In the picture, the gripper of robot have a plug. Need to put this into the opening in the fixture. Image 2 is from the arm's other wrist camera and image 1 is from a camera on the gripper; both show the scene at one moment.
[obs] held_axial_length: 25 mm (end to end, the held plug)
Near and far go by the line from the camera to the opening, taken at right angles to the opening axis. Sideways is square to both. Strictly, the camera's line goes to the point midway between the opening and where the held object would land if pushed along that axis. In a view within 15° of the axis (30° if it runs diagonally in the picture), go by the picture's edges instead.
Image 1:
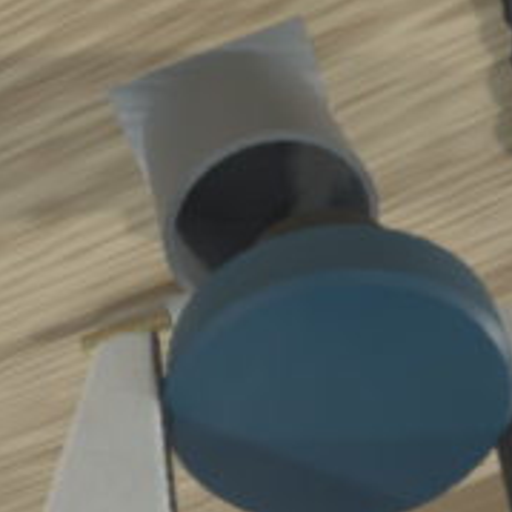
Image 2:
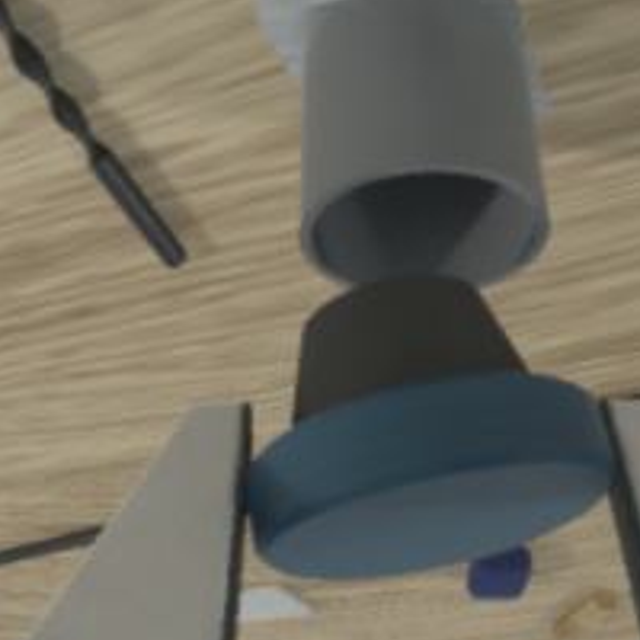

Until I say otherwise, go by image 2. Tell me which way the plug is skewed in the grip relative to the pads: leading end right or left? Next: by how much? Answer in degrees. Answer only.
Left, 10 degrees

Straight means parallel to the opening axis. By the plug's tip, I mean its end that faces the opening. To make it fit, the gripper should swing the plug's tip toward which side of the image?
Right

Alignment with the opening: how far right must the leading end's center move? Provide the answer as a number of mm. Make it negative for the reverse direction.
4

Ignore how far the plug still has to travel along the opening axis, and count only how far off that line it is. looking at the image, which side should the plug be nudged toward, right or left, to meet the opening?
right

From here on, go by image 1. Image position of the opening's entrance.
x=273, y=230

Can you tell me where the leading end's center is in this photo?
x=324, y=278

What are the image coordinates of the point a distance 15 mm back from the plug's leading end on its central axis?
x=335, y=357

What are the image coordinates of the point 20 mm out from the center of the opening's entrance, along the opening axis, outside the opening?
x=309, y=323

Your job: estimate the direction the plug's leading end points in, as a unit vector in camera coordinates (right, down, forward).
[0.15, -0.58, 0.80]

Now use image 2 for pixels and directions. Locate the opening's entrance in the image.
x=424, y=239

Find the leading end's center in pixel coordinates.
x=392, y=322

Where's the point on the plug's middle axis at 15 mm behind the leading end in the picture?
x=420, y=442

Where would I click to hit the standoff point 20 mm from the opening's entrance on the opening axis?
x=432, y=391

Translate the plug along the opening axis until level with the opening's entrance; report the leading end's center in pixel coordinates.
x=390, y=238

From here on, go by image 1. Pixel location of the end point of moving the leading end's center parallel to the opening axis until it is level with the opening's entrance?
x=303, y=229

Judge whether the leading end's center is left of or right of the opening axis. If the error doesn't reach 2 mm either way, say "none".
Right

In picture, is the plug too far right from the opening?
Yes
